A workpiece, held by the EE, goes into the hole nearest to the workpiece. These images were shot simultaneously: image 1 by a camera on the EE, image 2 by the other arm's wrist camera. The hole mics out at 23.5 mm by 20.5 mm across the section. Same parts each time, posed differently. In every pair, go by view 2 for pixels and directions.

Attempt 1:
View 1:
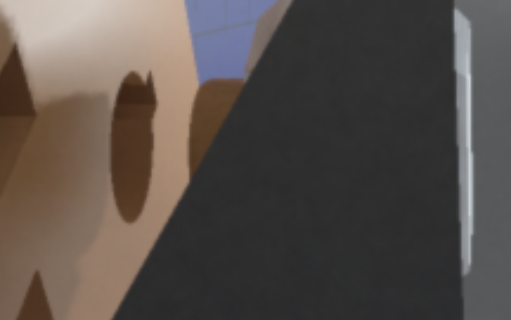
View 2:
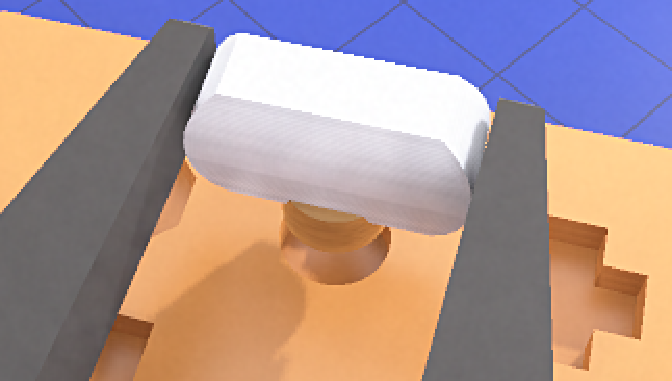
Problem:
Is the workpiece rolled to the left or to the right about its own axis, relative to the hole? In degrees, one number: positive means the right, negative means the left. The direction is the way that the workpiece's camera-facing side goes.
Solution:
0
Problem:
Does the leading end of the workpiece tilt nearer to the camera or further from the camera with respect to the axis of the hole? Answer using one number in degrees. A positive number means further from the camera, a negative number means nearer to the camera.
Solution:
0
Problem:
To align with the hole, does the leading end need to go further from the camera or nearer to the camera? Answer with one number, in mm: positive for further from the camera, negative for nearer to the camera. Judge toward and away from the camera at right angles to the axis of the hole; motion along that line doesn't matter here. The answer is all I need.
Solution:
0
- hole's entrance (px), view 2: (334, 235)
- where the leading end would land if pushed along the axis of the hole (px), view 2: (335, 235)

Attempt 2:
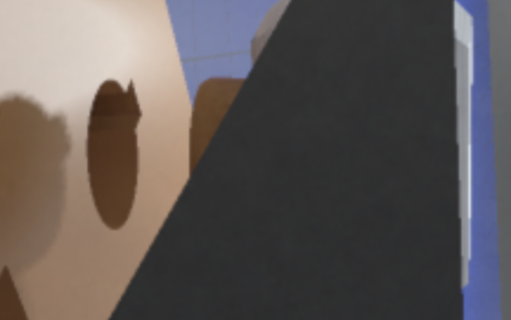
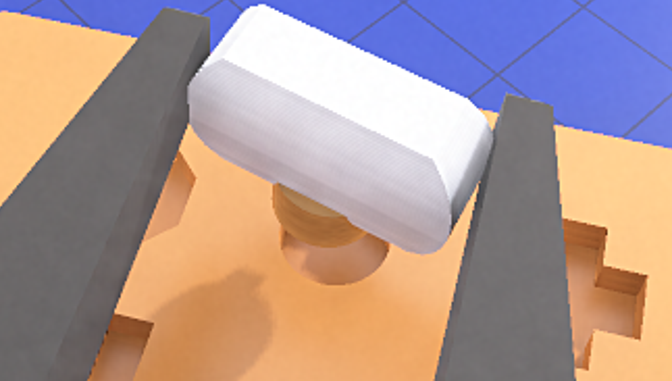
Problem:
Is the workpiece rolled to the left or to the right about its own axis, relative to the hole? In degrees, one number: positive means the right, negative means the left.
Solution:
-14
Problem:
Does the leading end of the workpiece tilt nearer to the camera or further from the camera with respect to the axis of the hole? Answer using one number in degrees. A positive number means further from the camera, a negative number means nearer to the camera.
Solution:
1
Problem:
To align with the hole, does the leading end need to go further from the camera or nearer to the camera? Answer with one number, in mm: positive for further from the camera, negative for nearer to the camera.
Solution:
1
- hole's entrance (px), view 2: (334, 235)
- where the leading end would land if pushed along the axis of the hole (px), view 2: (325, 238)

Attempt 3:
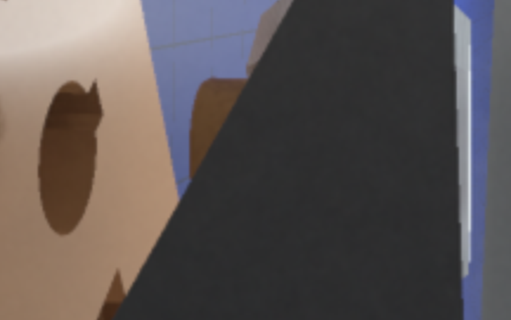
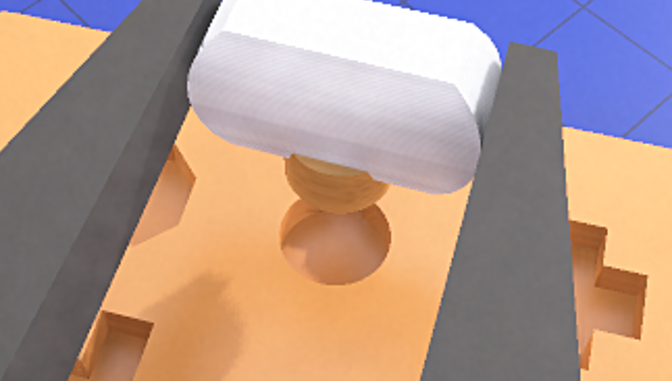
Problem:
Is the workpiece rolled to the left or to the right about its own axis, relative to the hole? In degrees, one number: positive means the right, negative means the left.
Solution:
-2
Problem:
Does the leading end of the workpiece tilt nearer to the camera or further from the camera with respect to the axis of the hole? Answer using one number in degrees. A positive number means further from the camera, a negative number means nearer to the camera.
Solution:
-3
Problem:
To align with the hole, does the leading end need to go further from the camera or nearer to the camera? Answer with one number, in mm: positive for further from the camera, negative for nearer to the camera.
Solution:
-3
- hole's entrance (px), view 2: (334, 235)
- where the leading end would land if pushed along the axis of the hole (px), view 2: (337, 220)

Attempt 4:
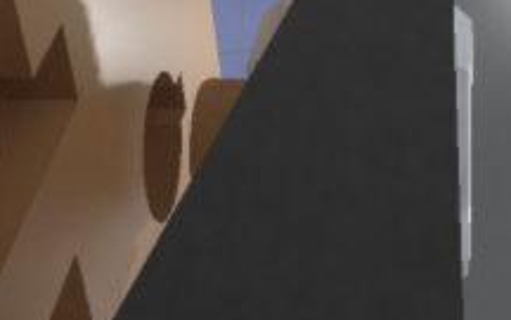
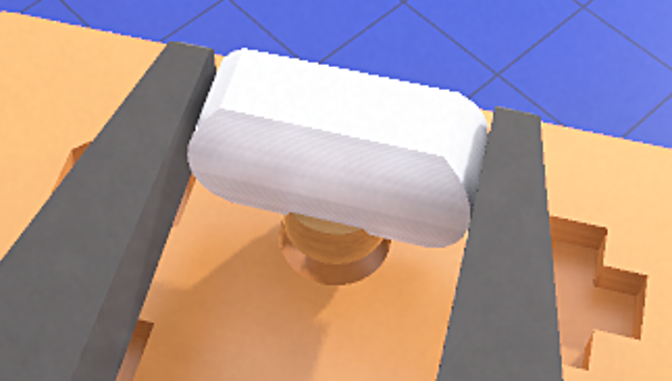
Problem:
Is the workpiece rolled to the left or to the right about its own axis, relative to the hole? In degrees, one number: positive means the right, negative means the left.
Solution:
0
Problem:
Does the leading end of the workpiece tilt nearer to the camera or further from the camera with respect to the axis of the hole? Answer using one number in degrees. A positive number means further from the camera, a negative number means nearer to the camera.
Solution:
0
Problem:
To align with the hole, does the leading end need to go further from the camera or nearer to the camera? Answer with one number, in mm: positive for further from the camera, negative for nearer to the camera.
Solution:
0
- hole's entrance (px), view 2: (334, 235)
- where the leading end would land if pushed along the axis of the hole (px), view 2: (335, 235)

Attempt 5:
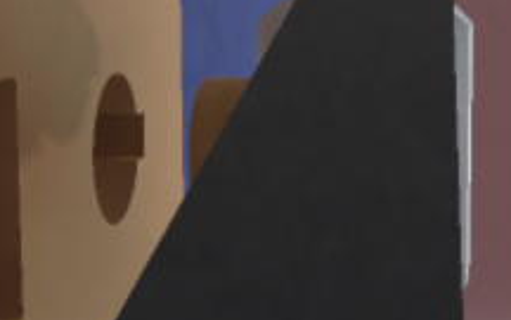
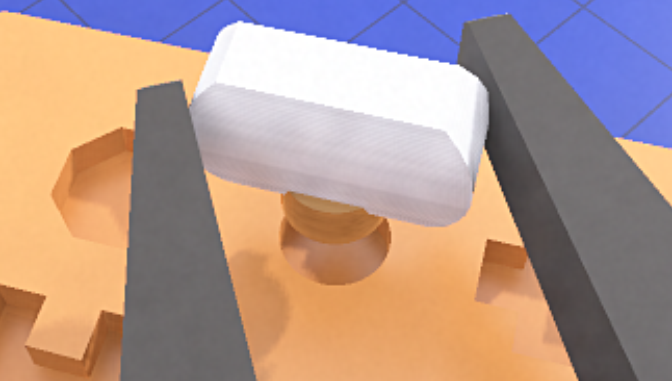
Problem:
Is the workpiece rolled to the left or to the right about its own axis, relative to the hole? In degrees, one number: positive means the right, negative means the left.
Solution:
0
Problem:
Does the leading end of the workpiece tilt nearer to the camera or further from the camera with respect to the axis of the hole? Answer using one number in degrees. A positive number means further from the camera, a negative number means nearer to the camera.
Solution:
0
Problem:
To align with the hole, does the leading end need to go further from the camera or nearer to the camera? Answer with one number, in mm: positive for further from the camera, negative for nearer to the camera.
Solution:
-1
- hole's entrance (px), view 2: (334, 235)
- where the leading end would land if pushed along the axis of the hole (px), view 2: (333, 232)
